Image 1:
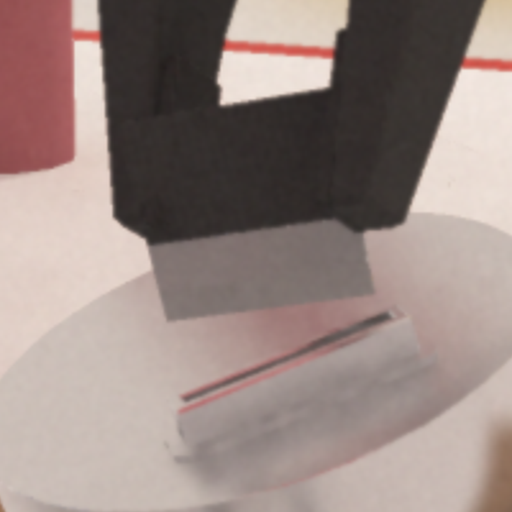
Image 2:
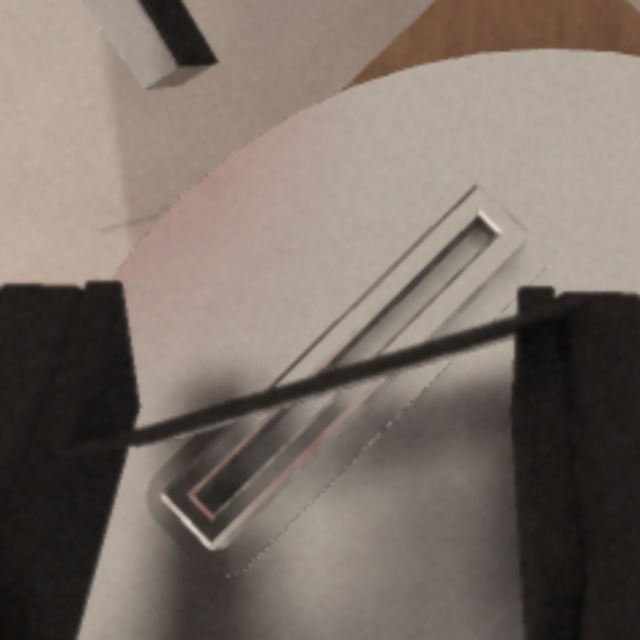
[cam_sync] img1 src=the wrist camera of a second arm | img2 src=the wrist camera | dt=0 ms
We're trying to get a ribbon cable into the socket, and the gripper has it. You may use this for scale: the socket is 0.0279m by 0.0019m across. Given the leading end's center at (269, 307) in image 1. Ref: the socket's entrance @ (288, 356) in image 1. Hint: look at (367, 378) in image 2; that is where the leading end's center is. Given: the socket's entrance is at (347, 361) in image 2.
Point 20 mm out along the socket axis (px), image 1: (241, 208)
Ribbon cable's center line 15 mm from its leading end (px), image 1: (241, 190)
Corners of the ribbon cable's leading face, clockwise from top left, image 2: (180, 429), (552, 317), (555, 326), (182, 438)
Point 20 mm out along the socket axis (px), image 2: (320, 320)
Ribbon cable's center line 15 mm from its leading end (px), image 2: (344, 377)
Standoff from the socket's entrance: 5.8 mm
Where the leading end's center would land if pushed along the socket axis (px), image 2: (372, 386)
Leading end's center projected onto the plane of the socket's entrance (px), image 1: (282, 348)

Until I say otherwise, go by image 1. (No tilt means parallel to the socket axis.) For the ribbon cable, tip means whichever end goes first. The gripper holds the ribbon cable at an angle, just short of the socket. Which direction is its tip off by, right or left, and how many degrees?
Left, 4 degrees

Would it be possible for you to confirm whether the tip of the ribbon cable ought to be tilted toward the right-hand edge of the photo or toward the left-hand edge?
It ought to be tilted toward the right-hand edge.

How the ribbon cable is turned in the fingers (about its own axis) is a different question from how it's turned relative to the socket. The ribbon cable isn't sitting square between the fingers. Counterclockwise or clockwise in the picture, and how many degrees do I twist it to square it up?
Clockwise, 17°

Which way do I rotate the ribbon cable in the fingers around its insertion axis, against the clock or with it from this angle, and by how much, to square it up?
With the clock, 17°

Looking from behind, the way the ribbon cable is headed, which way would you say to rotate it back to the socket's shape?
Counterclockwise.

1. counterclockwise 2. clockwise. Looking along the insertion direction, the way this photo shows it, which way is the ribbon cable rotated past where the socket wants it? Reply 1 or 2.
2

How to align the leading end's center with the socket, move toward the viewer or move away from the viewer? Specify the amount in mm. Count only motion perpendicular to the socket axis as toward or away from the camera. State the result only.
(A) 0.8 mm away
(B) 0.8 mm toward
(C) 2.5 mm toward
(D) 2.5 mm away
C

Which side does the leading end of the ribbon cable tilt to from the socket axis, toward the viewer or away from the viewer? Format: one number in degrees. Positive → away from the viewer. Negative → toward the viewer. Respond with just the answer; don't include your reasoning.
-4

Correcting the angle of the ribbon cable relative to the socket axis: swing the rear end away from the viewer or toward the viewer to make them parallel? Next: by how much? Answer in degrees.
4° toward

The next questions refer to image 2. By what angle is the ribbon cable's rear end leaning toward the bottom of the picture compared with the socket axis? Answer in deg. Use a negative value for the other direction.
6

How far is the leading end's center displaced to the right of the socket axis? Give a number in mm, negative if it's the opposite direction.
1.7
